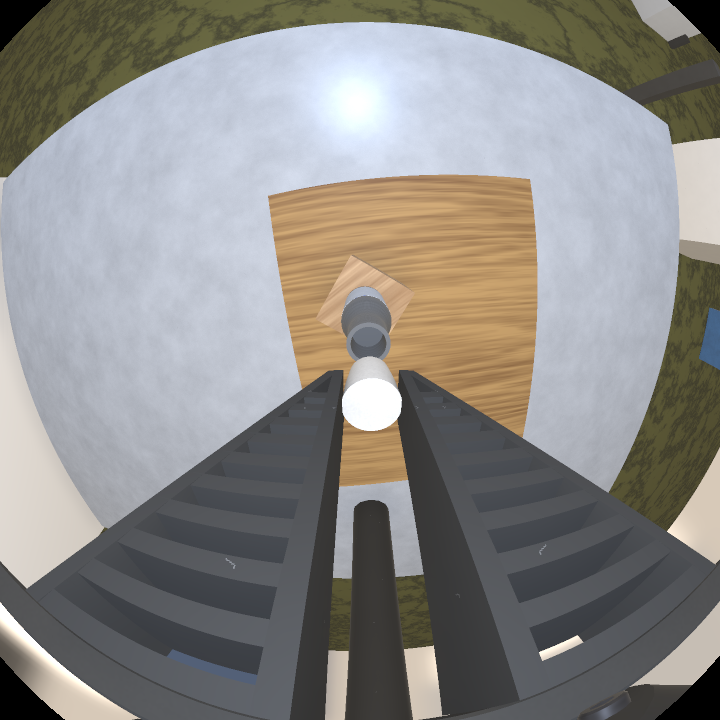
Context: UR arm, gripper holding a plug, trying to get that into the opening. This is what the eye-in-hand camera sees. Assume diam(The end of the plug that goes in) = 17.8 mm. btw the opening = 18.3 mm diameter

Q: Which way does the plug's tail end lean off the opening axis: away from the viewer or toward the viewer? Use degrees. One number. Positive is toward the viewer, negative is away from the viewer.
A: 0
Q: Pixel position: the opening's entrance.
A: (368, 344)
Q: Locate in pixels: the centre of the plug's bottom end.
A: (369, 375)
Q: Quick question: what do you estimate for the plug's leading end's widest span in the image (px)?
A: 40
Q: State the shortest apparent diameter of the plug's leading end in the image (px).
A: 36
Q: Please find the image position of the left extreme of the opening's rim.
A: (350, 345)
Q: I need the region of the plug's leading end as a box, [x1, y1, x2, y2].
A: [349, 356, 389, 393]
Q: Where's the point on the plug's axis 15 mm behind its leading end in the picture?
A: (371, 393)
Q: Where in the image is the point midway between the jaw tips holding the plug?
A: (370, 393)
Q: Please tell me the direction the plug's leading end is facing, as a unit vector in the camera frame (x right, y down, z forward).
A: [0.00, -0.34, 0.94]
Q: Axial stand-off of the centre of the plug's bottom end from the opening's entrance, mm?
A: 40 mm
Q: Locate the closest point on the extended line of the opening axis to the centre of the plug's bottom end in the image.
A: (371, 377)
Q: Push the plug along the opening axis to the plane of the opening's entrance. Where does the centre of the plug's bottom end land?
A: (367, 343)
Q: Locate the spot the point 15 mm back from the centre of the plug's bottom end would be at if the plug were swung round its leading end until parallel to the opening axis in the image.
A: (371, 393)
